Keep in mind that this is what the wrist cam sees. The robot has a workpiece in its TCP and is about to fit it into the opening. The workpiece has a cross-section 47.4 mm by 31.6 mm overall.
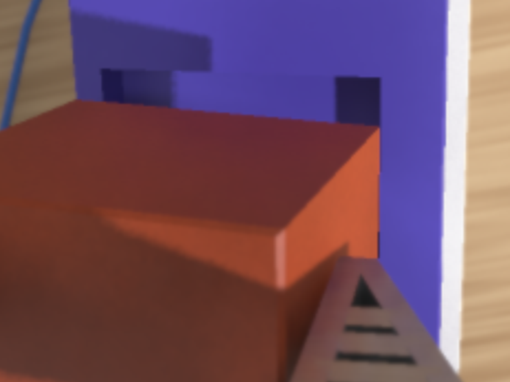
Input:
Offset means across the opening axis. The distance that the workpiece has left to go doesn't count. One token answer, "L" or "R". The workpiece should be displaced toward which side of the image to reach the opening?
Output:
L

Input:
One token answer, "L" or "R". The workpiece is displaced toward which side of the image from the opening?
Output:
R

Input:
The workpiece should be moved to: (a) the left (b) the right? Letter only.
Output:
a

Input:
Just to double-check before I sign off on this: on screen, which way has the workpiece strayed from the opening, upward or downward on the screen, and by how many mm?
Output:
Upward, 1.8 mm

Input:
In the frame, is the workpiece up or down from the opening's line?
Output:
It's up from the line in the frame.

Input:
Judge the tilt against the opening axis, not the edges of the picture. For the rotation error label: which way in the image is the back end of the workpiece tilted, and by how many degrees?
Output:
Left, 8°

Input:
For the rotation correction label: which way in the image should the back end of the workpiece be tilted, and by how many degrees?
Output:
Right, 8°

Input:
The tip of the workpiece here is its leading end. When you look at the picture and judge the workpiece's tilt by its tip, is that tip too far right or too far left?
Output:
The tip is too far right.
